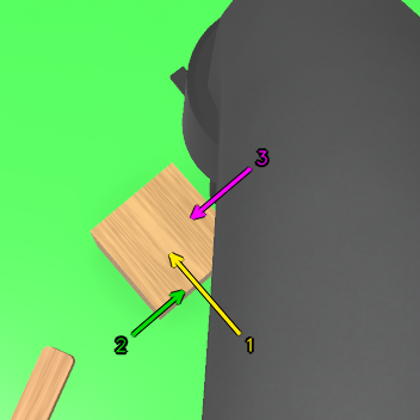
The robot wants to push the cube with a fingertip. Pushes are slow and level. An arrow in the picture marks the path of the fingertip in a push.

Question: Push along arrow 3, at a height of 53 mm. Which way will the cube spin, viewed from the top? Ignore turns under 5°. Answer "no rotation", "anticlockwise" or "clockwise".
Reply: no rotation
